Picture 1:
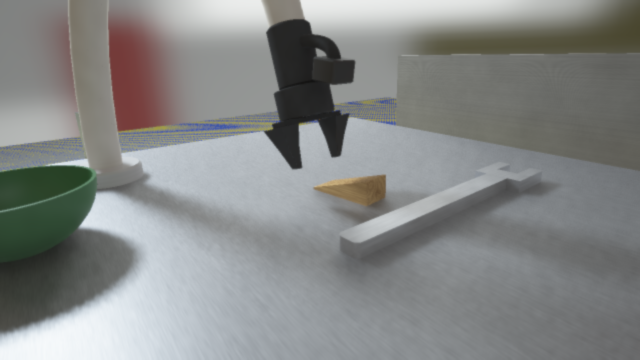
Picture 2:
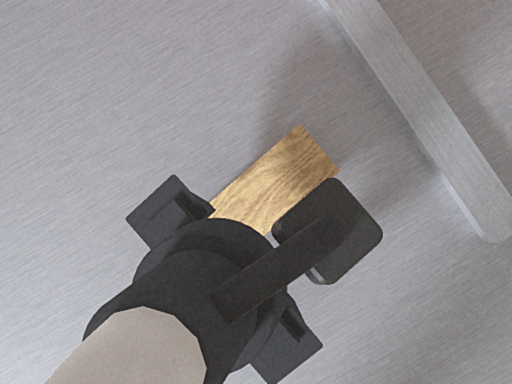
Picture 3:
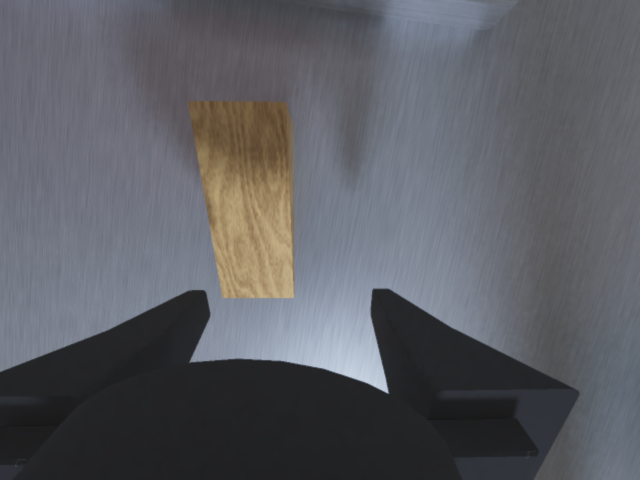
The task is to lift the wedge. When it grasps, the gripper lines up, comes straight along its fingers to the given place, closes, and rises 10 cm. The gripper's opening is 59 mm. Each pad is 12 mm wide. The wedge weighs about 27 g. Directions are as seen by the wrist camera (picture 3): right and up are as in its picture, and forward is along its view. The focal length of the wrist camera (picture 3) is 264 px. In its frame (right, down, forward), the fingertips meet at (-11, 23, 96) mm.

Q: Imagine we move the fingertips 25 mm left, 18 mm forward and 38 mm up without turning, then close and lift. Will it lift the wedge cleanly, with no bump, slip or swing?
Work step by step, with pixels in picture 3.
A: Open fingertips: (166, 203) and (304, 203)
Their height above the table: 13 mm
Way in: clear.
The fingers overlap it by 4 mm from their tips.
Width at the pads: 35 mm
Once gripped, the pads press on it head-on.
Weight: about 27 g
Center of mass: (251, 189)
The pads can hold that.
Answer: Yes

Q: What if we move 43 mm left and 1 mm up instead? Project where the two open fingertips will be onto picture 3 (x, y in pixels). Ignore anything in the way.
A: (89, 301) and (252, 299)

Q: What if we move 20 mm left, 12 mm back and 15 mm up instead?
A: (129, 264) and (314, 262)

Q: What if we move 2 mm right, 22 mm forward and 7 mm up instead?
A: (234, 274) and (366, 273)

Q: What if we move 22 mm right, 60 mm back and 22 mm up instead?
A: (186, 243) and (615, 240)

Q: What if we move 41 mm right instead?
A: (320, 303) and (482, 301)

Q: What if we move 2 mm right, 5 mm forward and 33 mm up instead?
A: (218, 213) and (373, 212)
